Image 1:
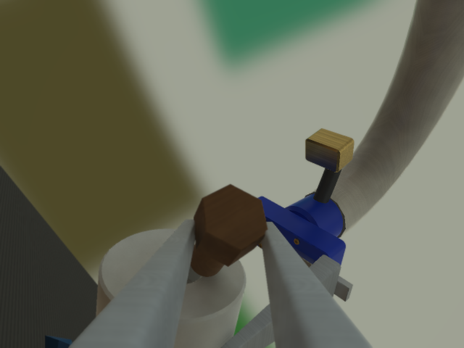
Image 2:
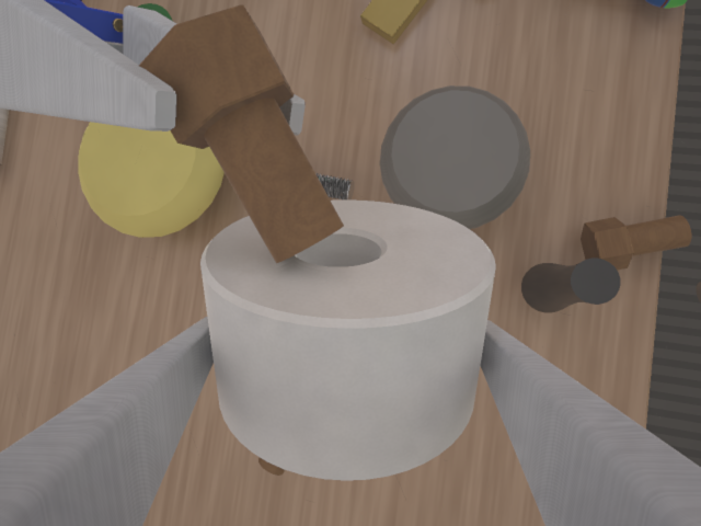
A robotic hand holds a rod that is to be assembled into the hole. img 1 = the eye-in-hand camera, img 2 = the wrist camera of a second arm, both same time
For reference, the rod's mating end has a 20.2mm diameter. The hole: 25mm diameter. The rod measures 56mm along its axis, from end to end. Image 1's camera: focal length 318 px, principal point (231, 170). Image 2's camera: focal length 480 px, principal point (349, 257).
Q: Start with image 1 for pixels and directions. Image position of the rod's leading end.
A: (206, 259)
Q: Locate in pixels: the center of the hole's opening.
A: (180, 267)
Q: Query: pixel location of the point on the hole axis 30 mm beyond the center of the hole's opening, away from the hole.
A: (187, 221)
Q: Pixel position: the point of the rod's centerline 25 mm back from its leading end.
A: (217, 242)
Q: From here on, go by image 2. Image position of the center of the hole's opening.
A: (338, 245)
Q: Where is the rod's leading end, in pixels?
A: (310, 244)
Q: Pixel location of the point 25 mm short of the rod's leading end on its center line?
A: (262, 158)
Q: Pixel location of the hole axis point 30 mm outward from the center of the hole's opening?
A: (338, 140)
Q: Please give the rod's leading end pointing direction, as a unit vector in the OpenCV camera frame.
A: [0.48, 0.87, 0.12]
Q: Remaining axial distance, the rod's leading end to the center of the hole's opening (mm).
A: 5.7 mm
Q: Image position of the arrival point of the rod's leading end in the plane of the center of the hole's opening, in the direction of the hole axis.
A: (310, 263)
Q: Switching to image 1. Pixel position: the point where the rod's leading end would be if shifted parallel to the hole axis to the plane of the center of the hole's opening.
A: (204, 267)
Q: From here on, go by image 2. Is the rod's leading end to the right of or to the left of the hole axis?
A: Left
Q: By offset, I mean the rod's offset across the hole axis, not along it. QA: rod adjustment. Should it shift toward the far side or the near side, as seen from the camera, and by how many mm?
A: Far side, 11.9 mm
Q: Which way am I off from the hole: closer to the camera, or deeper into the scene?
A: Closer to the camera.
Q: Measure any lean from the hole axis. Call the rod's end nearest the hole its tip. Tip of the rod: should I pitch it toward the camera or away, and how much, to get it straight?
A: Away, 19.0°
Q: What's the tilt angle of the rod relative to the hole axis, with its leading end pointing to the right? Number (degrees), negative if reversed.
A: 28.4
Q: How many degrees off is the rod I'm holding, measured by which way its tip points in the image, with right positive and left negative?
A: 28.4°
